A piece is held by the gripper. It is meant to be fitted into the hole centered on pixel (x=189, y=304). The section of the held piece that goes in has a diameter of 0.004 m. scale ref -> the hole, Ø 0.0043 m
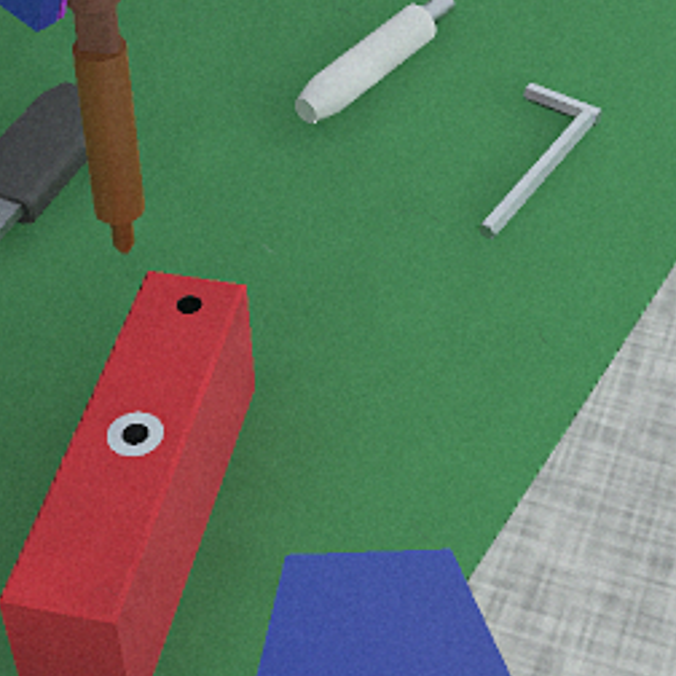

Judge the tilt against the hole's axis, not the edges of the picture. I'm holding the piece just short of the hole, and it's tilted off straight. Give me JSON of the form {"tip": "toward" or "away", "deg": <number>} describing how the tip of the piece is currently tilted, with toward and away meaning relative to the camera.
{"tip": "toward", "deg": 3}
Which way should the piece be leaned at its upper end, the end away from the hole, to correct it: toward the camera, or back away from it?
Toward the camera
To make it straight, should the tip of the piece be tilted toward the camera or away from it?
The tip should be tilted 3° away from the camera.
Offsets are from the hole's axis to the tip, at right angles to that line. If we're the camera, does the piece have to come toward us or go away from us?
toward us
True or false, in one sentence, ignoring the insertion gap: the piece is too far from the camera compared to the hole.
True, it is too far from the camera.
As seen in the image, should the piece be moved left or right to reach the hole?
Right
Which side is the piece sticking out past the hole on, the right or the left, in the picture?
left
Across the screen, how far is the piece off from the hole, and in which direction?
9.8 mm to the left
